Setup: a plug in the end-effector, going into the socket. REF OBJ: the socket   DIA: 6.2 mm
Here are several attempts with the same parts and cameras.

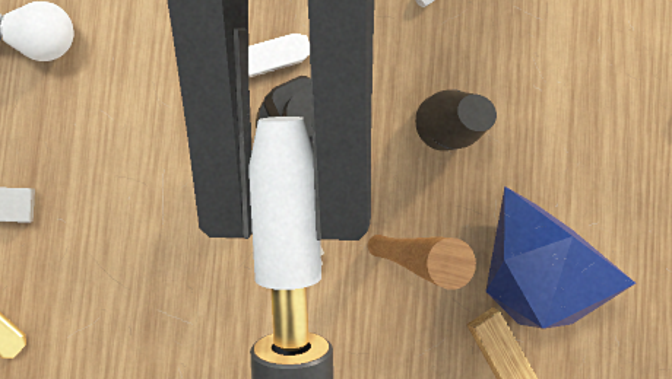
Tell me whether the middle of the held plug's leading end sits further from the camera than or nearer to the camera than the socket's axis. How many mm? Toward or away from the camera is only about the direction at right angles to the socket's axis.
Further, 0.1 mm
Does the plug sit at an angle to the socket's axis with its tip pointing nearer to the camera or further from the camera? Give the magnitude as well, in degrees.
0°
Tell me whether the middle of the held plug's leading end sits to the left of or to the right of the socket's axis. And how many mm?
0.0 mm
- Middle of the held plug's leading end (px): (291, 345)
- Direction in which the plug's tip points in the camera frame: [0.04, 0.99, 0.15]

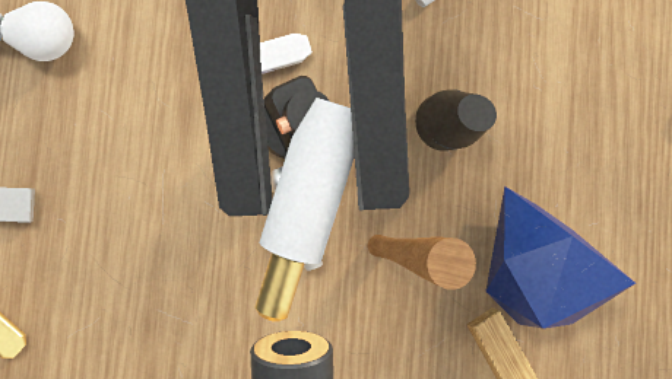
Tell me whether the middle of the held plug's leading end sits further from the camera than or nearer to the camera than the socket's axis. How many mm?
Further, 3.7 mm
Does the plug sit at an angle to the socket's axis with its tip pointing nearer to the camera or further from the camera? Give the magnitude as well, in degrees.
Nearer, 3°
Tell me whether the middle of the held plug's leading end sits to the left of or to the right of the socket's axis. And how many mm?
Left, 3.2 mm
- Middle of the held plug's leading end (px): (269, 316)
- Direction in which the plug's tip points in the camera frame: [-0.30, 0.95, 0.08]

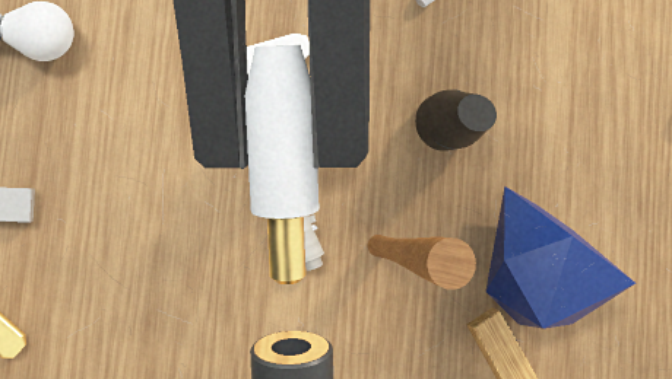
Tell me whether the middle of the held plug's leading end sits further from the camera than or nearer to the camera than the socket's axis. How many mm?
Nearer, 0.3 mm
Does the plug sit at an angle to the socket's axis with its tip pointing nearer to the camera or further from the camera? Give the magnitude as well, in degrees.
0°
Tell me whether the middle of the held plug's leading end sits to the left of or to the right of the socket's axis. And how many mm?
Left, 0.1 mm
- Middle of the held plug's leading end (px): (288, 280)
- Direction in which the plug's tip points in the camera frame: [0.04, 0.99, 0.15]

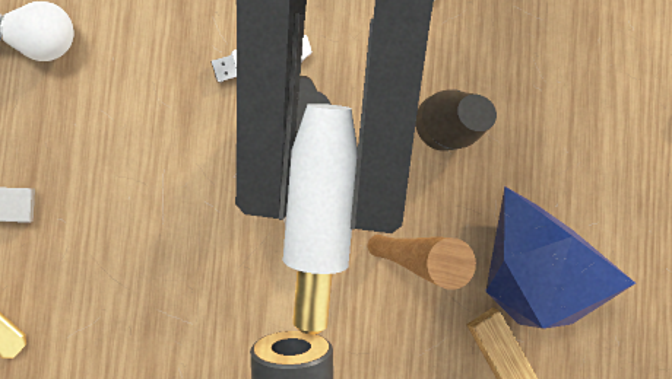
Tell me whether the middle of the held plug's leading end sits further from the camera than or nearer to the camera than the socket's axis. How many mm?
Further, 2.4 mm
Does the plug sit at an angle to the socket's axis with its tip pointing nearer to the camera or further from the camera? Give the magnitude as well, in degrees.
0°
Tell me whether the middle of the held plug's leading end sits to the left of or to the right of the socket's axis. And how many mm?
Right, 3.0 mm
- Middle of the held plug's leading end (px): (309, 329)
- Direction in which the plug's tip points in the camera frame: [-0.08, 0.98, 0.16]

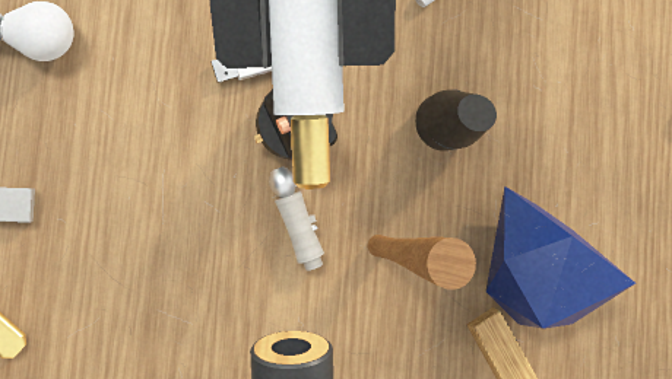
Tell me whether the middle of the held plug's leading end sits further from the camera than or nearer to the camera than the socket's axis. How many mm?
Nearer, 0.9 mm
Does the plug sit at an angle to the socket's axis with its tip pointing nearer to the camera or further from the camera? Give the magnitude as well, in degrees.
Nearer, 3°
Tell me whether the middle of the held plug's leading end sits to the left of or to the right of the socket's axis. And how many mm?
Right, 4.1 mm
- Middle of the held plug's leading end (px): (312, 186)
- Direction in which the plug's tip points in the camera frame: [0.04, 0.99, 0.11]

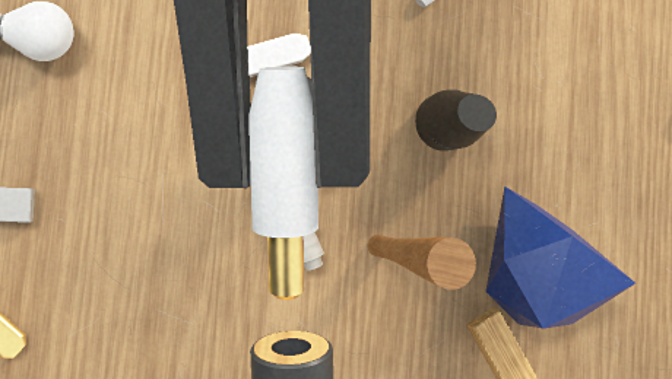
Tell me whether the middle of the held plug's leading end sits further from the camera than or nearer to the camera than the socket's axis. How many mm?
Further, 2.2 mm
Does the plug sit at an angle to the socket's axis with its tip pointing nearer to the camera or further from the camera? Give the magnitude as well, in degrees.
Further, 2°
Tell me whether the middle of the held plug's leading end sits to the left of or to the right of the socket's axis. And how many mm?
Left, 0.4 mm
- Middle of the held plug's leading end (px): (286, 294)
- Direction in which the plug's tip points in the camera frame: [0.02, 0.98, 0.18]

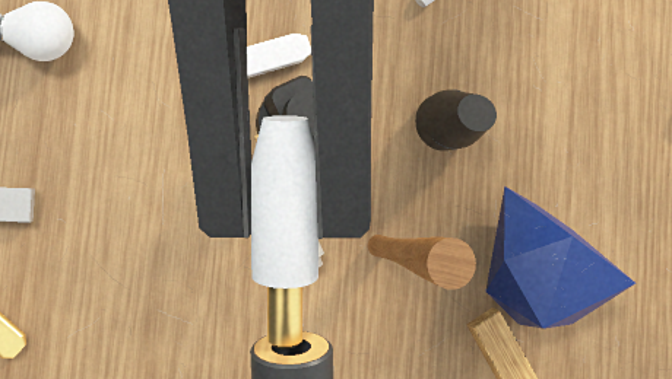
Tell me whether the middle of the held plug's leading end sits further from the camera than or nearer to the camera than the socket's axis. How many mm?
Further, 0.8 mm
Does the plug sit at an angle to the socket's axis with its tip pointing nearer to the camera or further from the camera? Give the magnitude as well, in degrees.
Further, 1°
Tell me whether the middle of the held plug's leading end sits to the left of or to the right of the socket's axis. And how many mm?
Left, 1.0 mm
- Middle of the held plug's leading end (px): (284, 343)
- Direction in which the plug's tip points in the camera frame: [0.00, 0.99, 0.16]

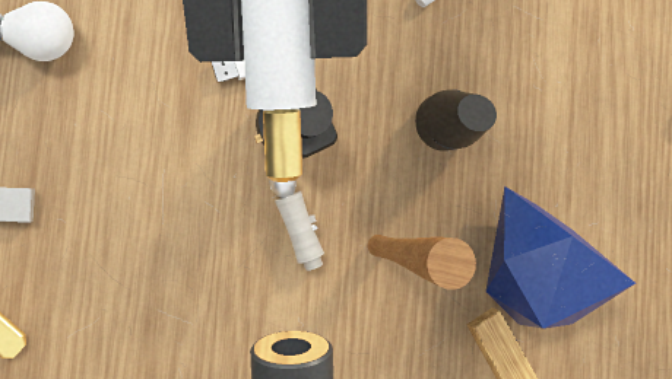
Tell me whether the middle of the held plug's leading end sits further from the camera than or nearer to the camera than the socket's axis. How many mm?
0.0 mm
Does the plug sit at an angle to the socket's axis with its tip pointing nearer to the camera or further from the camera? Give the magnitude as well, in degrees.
0°
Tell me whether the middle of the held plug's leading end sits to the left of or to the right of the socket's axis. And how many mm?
0.0 mm
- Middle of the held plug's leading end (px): (284, 179)
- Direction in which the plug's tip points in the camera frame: [0.04, 0.99, 0.15]
